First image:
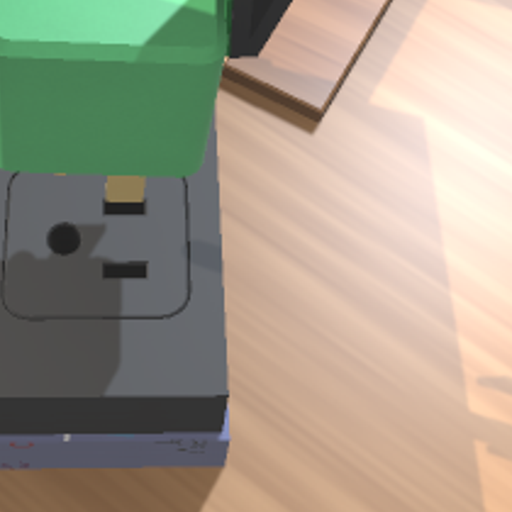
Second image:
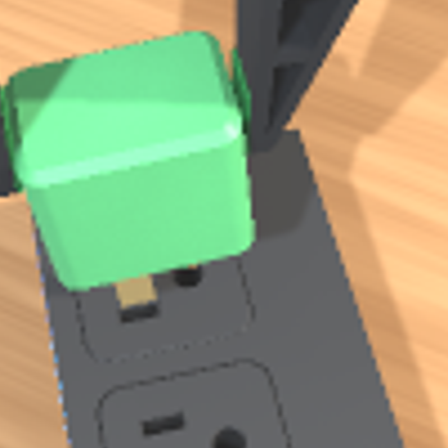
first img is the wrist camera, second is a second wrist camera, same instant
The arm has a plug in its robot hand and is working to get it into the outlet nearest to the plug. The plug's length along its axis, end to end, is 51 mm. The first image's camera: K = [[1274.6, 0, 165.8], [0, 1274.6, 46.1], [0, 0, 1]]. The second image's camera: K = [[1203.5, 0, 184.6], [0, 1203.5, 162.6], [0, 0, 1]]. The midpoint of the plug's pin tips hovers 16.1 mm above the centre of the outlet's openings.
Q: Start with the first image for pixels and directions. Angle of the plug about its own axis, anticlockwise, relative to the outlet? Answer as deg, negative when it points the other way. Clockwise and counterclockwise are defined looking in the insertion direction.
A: -1
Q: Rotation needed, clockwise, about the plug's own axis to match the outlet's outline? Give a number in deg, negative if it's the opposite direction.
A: -1
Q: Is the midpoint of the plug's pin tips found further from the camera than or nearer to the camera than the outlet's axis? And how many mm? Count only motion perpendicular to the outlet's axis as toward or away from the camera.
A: Further, 6.0 mm
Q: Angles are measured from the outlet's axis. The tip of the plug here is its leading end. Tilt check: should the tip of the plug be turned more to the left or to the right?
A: right
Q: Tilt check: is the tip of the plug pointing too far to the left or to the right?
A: left
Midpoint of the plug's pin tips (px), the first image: [94, 166]
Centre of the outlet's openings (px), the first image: [97, 238]
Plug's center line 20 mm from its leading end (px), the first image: [99, 105]
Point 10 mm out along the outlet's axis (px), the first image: [95, 213]
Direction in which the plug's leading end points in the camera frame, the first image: [-0.08, 0.57, 0.82]
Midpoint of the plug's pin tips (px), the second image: [159, 264]
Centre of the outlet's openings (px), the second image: [158, 279]
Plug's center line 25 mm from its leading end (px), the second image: [141, 192]
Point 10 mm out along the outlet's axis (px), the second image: [154, 254]
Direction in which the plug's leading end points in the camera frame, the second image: [0.10, 0.56, 0.83]
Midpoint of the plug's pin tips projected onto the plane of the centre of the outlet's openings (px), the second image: [164, 305]
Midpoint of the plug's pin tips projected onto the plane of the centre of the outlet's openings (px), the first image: [97, 209]
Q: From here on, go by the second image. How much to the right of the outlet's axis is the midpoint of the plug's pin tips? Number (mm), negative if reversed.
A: 0.6
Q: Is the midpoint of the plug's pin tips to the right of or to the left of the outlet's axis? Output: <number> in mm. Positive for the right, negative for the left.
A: 0.6
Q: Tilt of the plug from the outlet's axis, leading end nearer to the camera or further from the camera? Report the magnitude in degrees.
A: 0°
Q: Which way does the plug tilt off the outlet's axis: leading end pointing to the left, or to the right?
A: Right
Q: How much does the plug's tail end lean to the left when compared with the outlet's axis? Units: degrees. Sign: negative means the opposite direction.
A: 3
